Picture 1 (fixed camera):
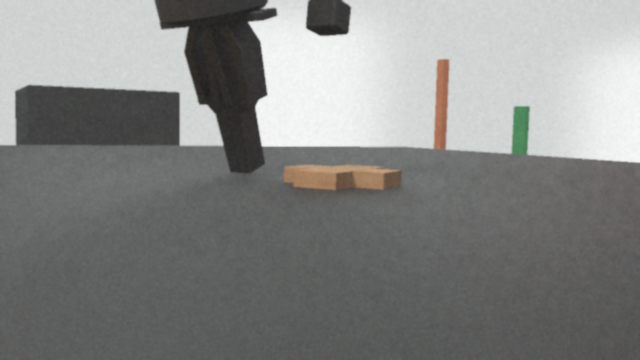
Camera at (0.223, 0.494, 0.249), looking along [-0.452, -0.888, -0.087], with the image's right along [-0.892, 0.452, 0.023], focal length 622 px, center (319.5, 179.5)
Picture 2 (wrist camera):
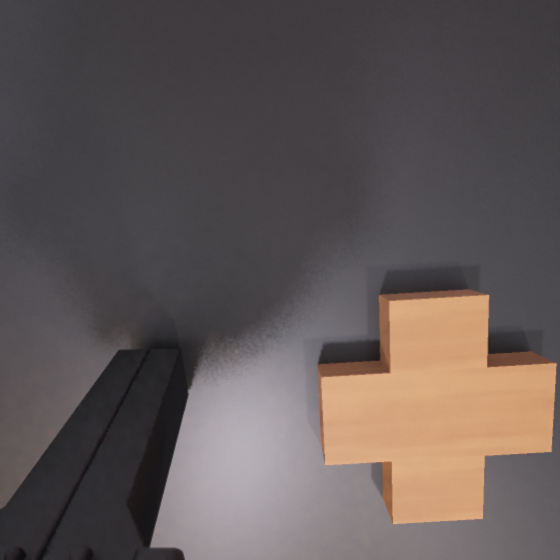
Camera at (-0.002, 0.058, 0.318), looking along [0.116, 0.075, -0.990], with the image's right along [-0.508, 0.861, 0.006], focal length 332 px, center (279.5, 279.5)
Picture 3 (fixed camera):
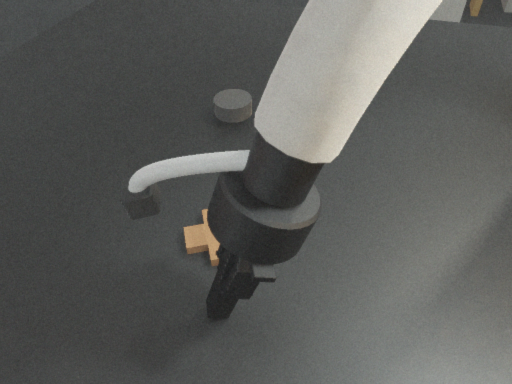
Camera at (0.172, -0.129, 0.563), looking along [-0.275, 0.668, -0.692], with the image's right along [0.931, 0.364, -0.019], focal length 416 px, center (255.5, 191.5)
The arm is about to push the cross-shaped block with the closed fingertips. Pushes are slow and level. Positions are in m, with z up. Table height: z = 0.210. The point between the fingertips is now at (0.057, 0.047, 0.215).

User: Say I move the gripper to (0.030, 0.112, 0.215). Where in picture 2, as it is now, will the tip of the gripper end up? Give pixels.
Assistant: (369, 401)

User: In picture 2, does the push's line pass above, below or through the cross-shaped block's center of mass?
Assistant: Through it

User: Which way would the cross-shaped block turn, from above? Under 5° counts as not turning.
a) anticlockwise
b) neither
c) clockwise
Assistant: b
